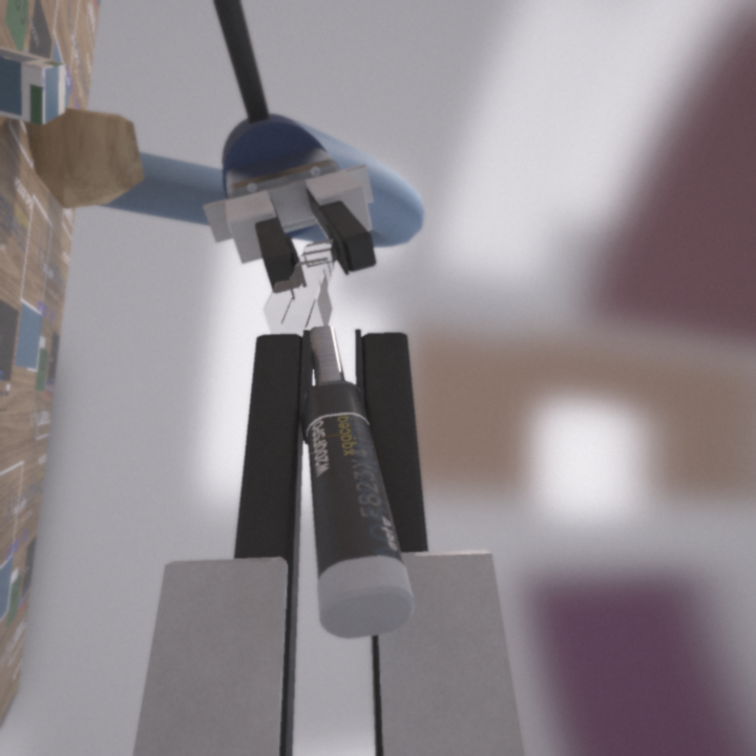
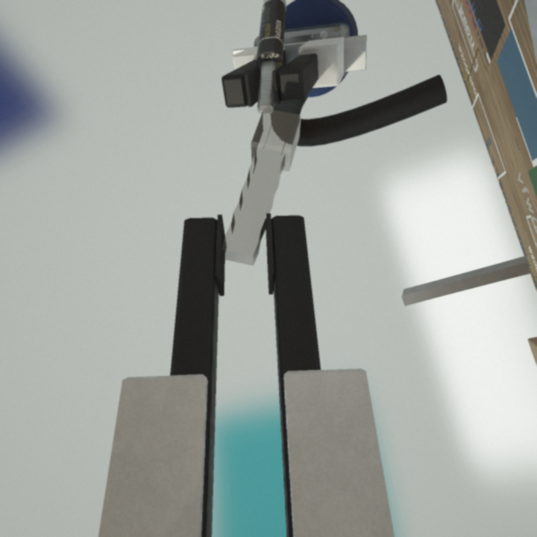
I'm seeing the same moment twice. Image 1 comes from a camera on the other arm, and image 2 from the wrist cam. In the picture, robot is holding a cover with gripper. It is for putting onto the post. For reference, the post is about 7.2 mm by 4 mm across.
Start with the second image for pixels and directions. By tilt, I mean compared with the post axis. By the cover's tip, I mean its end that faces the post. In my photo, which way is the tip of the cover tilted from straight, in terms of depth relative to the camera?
Toward the camera
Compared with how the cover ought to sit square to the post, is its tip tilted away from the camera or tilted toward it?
Toward it
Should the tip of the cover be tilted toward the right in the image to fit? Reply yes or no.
no
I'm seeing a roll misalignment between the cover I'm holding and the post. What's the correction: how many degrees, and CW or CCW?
8.9° CCW
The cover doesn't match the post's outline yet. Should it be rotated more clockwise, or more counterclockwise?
It should be rotated more counterclockwise.
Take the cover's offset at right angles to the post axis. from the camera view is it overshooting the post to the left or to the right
to the right
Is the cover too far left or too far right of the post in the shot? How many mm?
Right, 7.4 mm
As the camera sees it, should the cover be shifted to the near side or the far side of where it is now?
the far side
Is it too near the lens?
Yes
